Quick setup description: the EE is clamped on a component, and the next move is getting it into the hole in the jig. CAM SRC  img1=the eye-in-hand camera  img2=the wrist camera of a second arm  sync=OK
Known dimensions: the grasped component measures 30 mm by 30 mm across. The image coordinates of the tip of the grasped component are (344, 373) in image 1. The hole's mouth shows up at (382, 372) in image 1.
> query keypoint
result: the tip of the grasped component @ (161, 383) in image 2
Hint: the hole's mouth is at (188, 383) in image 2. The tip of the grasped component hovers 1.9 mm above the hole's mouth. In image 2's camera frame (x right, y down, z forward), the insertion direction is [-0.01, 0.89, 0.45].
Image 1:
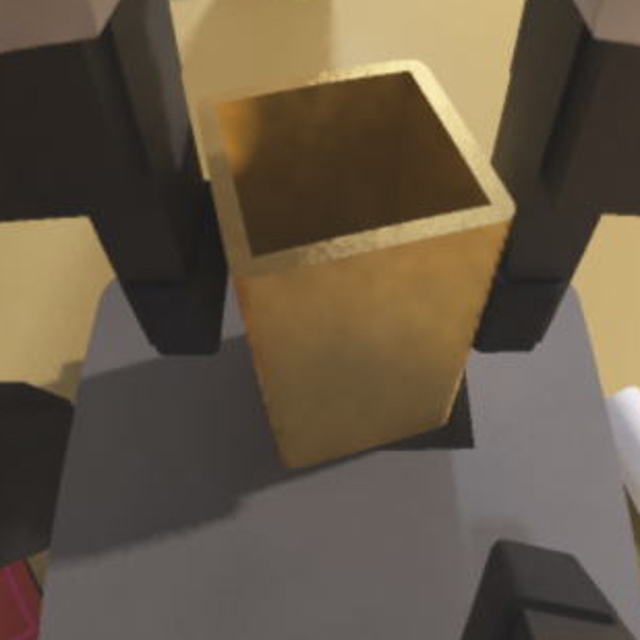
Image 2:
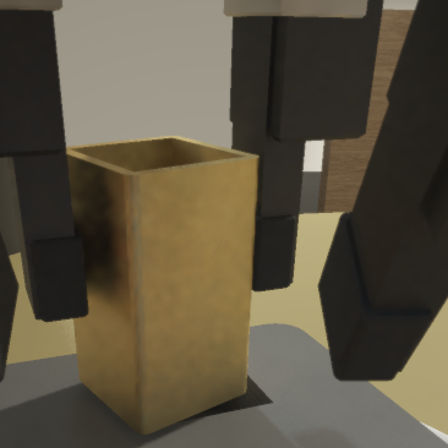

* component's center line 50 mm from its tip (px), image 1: (342, 169)
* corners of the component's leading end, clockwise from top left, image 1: (246, 326), (395, 289), (451, 423), (284, 472)
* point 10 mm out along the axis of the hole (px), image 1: (385, 343)
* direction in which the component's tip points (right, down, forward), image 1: [-0.05, 0.53, 0.85]
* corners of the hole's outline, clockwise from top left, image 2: (111, 365), (222, 347), (273, 402), (144, 429)
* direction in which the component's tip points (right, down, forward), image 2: [-0.02, 0.87, 0.49]
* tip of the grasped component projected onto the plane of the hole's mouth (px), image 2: (161, 390)
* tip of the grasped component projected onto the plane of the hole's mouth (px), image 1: (344, 378)
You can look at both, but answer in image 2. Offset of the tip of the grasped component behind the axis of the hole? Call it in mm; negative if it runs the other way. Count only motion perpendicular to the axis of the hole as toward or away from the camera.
-3.4
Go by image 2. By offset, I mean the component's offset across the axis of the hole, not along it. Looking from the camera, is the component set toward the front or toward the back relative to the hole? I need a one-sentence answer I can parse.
It is set toward the front.
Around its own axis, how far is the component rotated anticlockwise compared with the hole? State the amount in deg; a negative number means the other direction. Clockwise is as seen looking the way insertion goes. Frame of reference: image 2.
+16
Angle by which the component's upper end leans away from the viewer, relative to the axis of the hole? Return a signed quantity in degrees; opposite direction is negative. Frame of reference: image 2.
-2
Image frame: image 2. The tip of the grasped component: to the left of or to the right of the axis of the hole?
left
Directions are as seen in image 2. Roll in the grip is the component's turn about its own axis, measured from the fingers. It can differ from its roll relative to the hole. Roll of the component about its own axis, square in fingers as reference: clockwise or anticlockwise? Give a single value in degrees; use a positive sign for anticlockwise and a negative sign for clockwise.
+16
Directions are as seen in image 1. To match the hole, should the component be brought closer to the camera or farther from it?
Farther
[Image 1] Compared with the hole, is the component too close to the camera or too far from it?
Too close
